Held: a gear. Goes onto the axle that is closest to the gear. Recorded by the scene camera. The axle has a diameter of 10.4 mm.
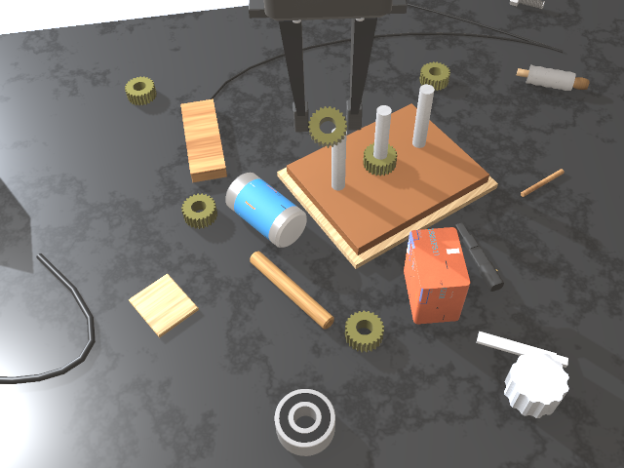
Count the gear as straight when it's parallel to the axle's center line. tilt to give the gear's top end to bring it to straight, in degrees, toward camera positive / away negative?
-32°
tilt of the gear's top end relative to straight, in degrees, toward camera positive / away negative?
+32°
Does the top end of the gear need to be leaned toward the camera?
No
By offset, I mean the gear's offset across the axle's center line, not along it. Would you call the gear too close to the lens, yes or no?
Yes
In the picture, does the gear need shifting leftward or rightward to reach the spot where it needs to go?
It needs shifting rightward.
